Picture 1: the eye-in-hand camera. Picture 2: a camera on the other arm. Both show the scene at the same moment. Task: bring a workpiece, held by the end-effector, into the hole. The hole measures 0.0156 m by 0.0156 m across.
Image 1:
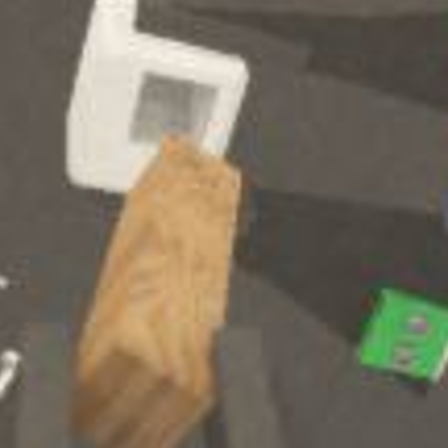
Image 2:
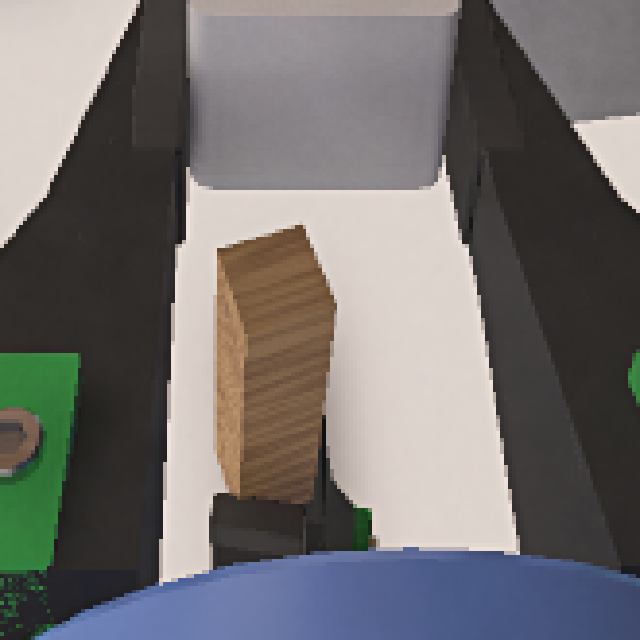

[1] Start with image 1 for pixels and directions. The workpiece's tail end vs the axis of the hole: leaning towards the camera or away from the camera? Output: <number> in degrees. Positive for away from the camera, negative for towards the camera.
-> -5

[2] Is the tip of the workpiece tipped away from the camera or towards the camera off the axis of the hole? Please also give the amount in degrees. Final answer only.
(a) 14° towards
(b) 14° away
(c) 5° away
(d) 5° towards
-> c

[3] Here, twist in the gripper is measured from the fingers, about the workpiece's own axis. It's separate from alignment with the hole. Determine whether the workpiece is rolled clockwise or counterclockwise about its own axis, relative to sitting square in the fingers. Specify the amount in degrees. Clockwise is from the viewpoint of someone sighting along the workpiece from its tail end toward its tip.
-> 30° clockwise

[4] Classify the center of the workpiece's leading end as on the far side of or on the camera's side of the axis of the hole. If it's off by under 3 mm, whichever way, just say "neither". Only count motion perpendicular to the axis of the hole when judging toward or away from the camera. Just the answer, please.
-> neither

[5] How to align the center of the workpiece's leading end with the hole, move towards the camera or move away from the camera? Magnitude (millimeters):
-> 0.2 mm away

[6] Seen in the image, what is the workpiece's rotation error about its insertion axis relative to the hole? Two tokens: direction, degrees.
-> clockwise 19

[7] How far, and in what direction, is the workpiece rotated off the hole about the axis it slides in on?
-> 19 degrees clockwise
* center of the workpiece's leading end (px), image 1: (184, 181)
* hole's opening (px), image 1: (172, 114)
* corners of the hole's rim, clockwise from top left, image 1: (144, 71), (220, 87), (199, 155), (125, 141)
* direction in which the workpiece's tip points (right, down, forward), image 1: [0.16, -0.42, 0.89]
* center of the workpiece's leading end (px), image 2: (275, 276)
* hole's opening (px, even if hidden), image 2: (281, 134)
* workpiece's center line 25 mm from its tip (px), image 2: (270, 359)
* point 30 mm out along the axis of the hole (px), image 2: (276, 285)
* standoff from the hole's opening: 28.3 mm
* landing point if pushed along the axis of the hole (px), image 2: (280, 133)
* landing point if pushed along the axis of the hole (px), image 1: (171, 113)
